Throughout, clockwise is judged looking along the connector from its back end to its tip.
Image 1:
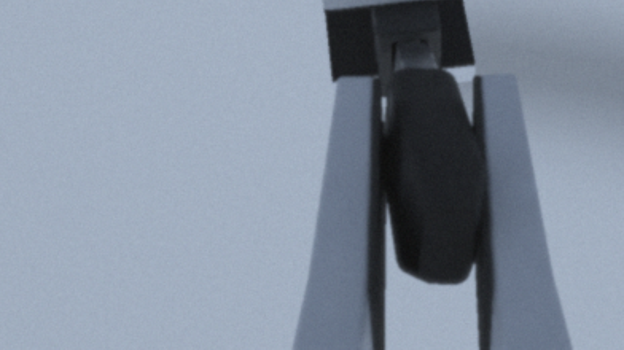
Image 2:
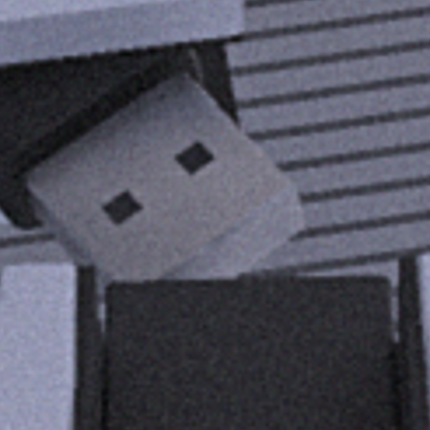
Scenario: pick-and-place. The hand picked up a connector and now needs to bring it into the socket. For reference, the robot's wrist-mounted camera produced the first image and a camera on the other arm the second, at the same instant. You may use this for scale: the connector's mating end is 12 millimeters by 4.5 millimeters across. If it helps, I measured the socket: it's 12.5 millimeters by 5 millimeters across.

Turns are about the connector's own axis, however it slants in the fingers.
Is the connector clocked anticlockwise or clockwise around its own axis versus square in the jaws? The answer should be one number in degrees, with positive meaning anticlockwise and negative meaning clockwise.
-6.9
